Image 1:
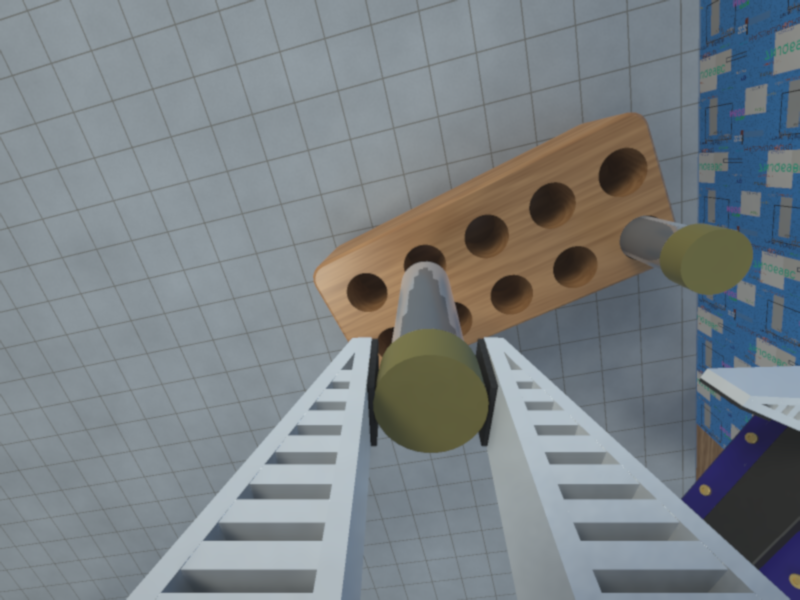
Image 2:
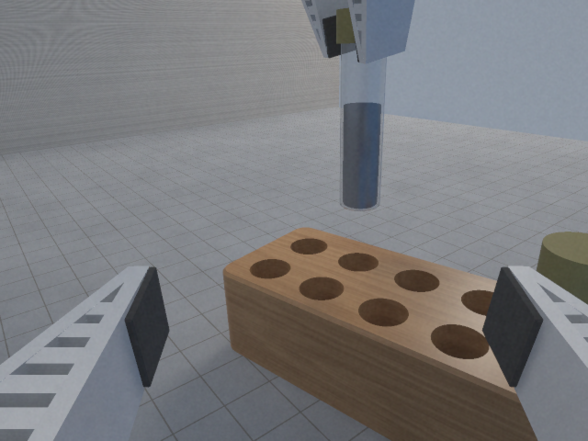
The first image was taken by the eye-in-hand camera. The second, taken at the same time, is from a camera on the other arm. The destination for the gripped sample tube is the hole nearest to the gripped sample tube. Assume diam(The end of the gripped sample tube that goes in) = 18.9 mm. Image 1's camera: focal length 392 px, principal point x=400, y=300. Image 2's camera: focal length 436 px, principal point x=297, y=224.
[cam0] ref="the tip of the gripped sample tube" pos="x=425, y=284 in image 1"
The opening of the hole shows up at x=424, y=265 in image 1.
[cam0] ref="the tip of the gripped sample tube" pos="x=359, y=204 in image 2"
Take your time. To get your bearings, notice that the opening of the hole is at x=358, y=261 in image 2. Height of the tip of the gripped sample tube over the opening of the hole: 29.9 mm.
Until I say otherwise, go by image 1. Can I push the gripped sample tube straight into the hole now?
Yes. It's lined up and straight, so slide it straight in.
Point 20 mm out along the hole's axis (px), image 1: x=425, y=277
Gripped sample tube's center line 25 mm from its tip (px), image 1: x=426, y=306
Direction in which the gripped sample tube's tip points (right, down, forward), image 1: [0.05, -0.33, 0.94]
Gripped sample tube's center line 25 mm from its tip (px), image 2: x=361, y=152
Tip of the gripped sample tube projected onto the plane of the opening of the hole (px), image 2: x=358, y=261
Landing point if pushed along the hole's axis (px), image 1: x=424, y=265

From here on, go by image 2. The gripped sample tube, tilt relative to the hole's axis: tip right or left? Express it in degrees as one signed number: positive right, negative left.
0

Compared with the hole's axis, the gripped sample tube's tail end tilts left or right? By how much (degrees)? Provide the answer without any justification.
0°
